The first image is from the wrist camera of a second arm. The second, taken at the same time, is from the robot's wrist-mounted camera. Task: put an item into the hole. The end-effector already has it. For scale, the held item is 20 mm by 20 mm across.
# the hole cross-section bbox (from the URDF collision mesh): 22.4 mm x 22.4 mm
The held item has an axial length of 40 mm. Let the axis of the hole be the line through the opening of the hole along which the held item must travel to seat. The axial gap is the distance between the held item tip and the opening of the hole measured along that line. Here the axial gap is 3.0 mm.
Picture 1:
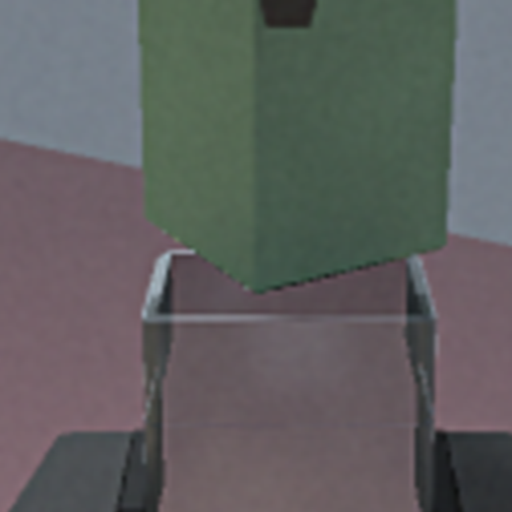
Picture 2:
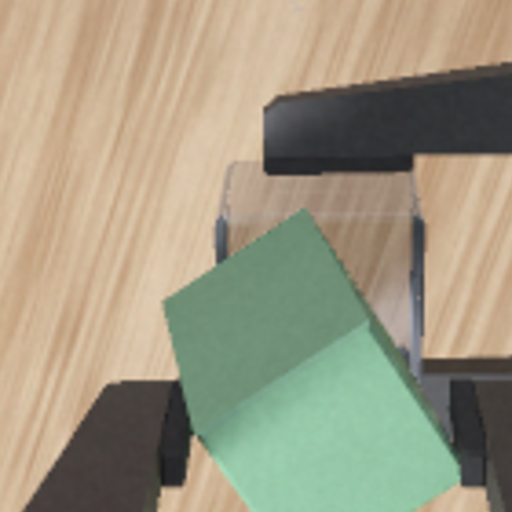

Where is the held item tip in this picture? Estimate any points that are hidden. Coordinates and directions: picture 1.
(292, 237)
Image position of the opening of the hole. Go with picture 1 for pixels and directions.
(288, 281)
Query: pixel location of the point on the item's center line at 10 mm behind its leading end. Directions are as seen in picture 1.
(293, 133)
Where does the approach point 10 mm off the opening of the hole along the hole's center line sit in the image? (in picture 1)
(288, 172)
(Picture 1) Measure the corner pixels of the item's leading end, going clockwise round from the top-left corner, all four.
(153, 224), (324, 187), (436, 250), (257, 294)
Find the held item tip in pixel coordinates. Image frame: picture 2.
(277, 319)
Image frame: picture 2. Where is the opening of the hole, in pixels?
(319, 313)
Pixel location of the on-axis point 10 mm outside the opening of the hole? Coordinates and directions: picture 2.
(319, 343)
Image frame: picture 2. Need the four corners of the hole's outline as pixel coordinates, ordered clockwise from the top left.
(224, 224), (415, 223), (411, 399), (228, 399)
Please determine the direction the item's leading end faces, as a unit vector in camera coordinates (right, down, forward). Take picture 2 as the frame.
[-0.13, -0.37, 0.92]
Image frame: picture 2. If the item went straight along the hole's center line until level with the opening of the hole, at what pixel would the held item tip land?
(278, 310)
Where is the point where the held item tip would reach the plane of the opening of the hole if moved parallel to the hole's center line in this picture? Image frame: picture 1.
(292, 268)
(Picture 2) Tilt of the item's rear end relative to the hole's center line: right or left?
Right
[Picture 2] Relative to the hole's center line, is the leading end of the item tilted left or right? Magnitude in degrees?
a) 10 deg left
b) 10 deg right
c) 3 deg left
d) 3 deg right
a
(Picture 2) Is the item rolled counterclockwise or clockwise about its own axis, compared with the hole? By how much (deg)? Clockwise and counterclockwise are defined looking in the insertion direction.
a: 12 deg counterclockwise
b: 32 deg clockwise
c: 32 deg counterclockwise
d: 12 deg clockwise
c
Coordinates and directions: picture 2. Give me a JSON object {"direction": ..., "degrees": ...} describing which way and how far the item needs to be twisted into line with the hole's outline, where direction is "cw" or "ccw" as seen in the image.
{"direction": "cw", "degrees": 32}
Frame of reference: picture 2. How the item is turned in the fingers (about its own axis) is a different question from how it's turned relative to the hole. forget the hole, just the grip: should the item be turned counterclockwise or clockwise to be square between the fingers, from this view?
clockwise
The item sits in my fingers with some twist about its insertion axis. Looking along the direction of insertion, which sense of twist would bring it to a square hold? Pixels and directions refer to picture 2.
Clockwise
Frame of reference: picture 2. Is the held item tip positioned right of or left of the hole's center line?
Left
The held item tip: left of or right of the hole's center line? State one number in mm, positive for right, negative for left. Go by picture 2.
-5.0
